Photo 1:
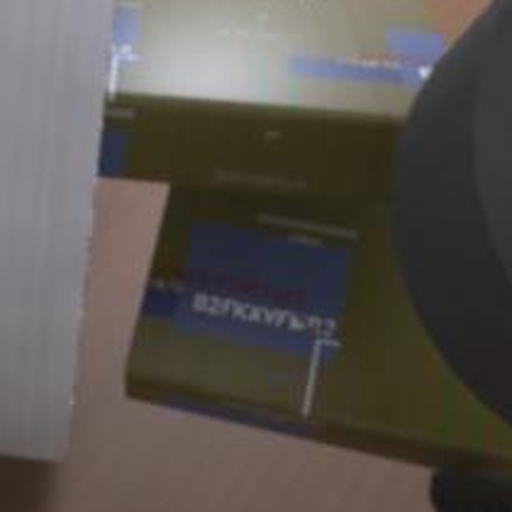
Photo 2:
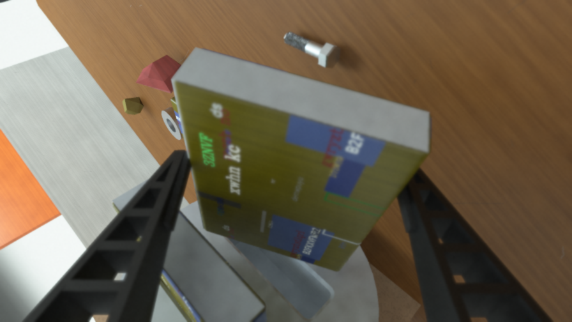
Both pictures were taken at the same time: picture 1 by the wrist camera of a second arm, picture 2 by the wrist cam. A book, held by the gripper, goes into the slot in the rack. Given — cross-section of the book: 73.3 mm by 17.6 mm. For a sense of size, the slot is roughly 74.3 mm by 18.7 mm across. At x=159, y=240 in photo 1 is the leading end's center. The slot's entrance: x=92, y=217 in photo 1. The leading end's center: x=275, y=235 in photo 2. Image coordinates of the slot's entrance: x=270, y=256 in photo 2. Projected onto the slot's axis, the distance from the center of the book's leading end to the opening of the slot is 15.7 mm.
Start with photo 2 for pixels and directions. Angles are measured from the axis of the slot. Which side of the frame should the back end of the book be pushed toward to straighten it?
Left

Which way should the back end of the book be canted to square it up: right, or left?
It should be canted left.

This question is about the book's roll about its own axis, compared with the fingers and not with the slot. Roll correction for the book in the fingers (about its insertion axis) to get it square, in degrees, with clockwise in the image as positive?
-15°

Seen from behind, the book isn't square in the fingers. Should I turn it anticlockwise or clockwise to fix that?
anticlockwise

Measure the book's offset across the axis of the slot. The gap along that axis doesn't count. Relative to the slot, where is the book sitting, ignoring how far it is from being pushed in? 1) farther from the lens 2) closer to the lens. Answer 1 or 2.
1

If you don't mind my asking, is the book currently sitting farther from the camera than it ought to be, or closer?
farther

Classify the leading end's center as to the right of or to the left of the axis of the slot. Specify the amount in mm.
3 mm right

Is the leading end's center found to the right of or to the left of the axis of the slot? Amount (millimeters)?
3 mm right

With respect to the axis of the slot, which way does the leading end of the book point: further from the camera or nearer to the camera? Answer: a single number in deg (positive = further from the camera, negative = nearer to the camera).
7

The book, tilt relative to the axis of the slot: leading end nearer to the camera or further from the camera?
further

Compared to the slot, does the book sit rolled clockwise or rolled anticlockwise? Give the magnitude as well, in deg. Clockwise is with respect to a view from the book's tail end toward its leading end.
30° anticlockwise

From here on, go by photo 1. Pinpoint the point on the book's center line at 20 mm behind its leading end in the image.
x=248, y=257

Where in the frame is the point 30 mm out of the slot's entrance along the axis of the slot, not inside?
x=226, y=231

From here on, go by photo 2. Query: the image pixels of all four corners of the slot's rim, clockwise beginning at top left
x=216, y=225, x=241, y=207, x=333, y=293, x=308, y=320

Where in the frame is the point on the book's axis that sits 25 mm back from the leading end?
x=280, y=214

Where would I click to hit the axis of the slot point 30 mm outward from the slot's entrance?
x=268, y=228

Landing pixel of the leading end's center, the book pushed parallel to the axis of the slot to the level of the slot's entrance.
x=276, y=250

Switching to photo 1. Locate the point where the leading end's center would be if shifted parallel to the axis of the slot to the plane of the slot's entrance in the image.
x=91, y=233
